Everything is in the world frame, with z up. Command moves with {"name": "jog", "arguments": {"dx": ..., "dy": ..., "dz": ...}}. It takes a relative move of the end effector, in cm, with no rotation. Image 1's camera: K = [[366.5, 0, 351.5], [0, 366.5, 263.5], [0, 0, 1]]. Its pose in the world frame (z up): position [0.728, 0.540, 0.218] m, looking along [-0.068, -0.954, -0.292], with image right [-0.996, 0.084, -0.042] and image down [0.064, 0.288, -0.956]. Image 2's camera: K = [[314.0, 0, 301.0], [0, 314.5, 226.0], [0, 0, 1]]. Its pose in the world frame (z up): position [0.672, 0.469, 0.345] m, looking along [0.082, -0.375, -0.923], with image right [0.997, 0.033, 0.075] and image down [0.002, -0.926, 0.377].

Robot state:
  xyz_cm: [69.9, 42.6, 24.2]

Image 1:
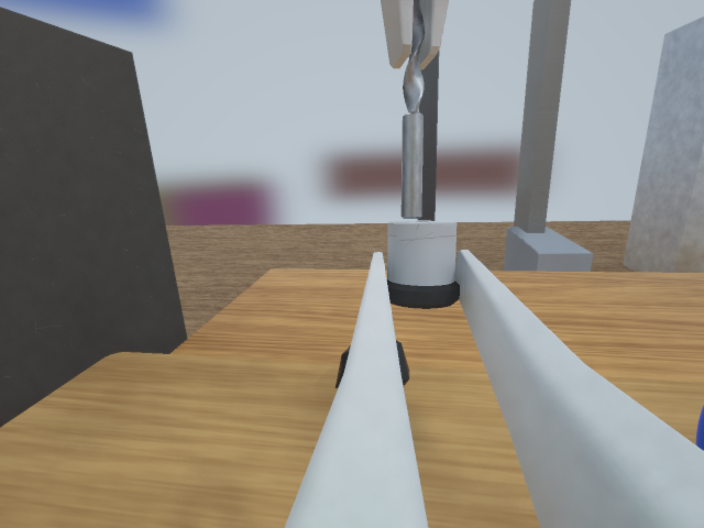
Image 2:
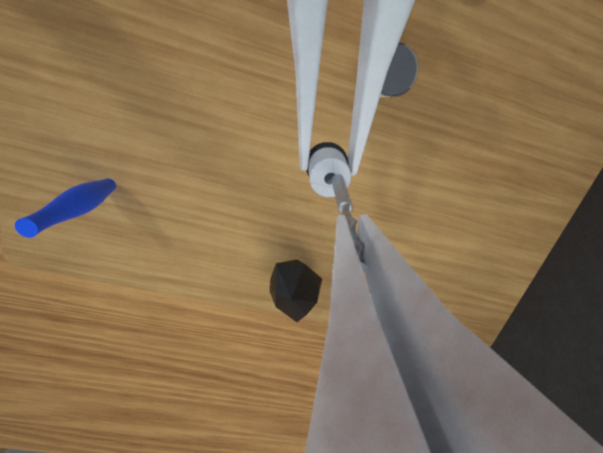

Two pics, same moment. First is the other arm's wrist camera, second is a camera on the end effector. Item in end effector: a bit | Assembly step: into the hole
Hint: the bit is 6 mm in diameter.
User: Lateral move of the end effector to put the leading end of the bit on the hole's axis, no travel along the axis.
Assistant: {"name": "jog", "arguments": {"dx": -0.3, "dy": 0.0, "dz": 0.0}}

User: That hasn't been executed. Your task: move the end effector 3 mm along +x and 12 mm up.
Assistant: {"name": "jog", "arguments": {"dx": 0.3, "dy": 0.0, "dz": 1.2}}
